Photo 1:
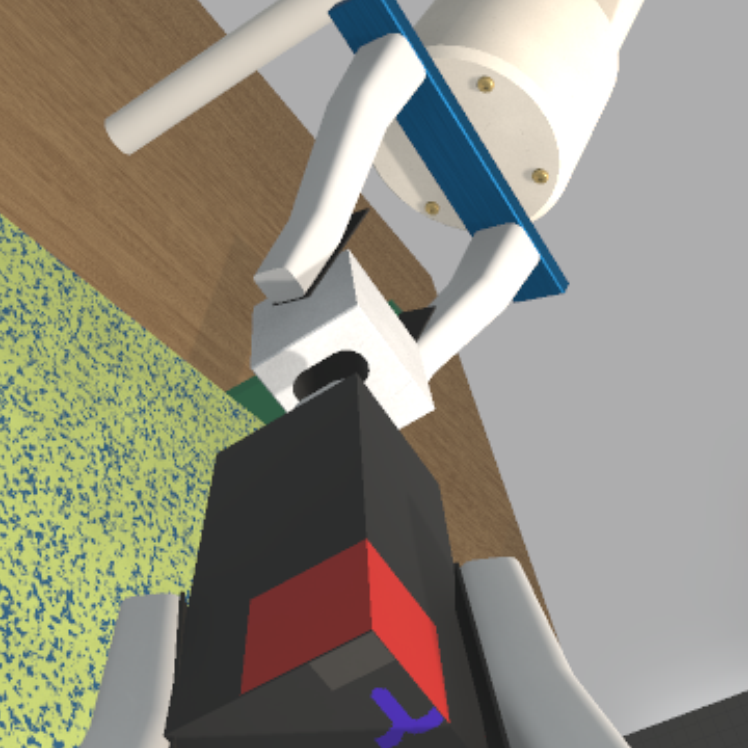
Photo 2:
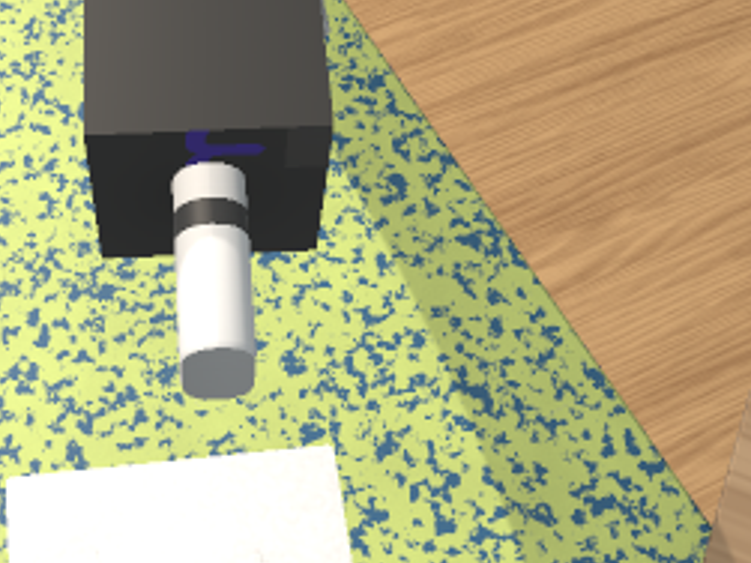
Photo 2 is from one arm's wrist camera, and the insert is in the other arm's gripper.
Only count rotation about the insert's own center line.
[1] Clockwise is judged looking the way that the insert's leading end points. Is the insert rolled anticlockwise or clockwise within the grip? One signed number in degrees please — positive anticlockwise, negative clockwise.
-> 29
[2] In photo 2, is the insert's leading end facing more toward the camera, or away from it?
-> Toward
